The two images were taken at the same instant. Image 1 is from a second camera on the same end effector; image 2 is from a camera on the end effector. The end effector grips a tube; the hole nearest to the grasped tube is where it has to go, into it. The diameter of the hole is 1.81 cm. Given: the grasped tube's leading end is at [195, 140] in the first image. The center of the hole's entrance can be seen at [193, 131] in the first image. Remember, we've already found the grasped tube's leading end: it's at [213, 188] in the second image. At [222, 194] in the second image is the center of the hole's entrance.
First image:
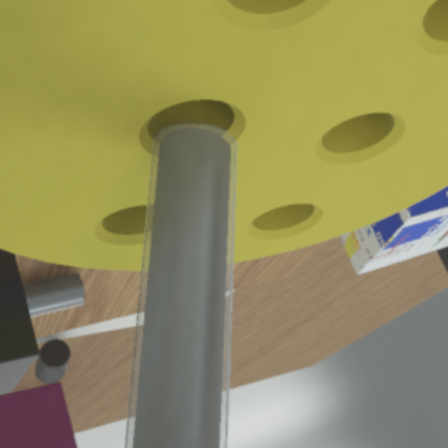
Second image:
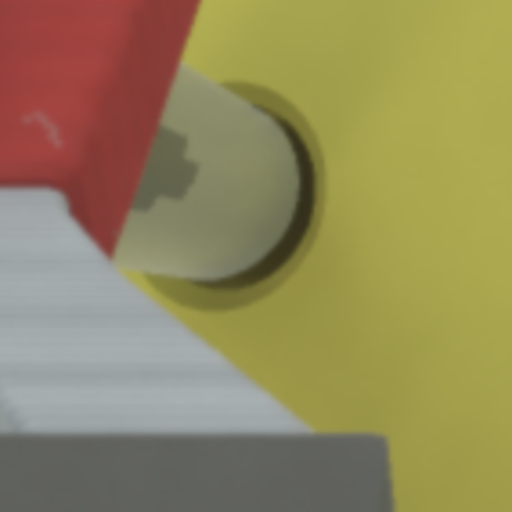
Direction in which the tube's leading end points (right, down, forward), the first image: [-0.01, -0.90, 0.43]
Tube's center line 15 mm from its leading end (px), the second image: [175, 174]
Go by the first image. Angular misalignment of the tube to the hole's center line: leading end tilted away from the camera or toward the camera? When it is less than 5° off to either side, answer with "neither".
neither
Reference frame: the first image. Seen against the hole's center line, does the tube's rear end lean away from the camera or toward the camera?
Away
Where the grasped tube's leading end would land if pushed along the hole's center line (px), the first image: [194, 132]
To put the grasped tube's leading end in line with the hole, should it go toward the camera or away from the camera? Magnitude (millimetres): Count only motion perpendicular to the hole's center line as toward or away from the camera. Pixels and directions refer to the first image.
0 mm
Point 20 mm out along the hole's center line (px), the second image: [119, 180]
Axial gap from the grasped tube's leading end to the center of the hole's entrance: 2 mm
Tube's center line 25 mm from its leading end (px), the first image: [188, 256]
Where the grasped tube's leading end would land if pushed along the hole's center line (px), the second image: [222, 189]
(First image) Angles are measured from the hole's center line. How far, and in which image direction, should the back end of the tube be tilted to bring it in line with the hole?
14° to the right
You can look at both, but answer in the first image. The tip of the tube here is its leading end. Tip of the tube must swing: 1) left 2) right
1
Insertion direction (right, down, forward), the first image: [-0.25, -0.86, 0.45]
